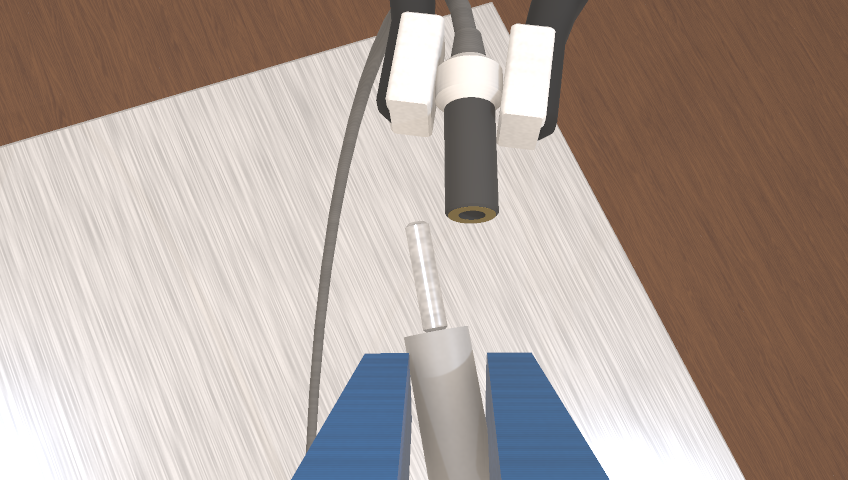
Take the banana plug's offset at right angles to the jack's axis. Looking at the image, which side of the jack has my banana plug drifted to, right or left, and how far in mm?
Left, 9.0 mm

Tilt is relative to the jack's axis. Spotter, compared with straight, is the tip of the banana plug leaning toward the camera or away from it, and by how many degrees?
Toward the camera, 9°

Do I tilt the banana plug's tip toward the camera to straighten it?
No.

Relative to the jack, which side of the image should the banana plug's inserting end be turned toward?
Right

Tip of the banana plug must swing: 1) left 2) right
2

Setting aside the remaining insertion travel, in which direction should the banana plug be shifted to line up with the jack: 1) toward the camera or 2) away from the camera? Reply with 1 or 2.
1

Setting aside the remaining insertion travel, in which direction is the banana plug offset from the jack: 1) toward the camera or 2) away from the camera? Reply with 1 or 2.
2

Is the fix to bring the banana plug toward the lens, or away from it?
Toward the lens, 2.1 mm.
